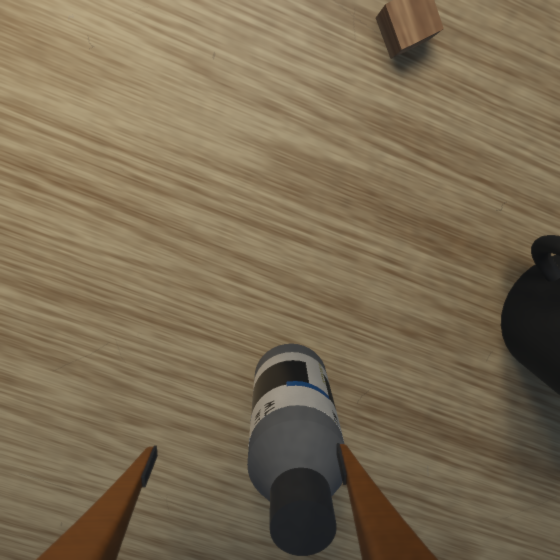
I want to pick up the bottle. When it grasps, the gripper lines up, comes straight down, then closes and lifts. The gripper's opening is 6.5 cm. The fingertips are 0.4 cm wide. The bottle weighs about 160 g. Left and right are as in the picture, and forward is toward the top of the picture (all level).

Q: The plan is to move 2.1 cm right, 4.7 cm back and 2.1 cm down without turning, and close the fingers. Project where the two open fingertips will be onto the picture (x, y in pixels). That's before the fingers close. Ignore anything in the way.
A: (226, 514) and (375, 512)

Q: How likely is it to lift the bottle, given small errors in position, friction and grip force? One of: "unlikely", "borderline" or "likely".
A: likely

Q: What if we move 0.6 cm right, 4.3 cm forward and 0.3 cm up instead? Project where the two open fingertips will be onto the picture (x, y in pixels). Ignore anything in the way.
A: (163, 342) and (359, 340)

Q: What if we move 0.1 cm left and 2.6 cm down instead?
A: (170, 412) and (326, 410)

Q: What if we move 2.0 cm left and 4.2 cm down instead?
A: (135, 394) and (279, 392)

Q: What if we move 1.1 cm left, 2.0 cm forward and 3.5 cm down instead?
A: (148, 359) and (301, 357)

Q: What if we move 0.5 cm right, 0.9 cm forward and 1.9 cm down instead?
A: (180, 400) and (343, 398)

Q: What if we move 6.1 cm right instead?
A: (326, 448) and (503, 446)

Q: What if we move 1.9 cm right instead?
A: (210, 449) and (388, 447)

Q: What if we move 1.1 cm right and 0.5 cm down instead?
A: (191, 441) and (364, 439)
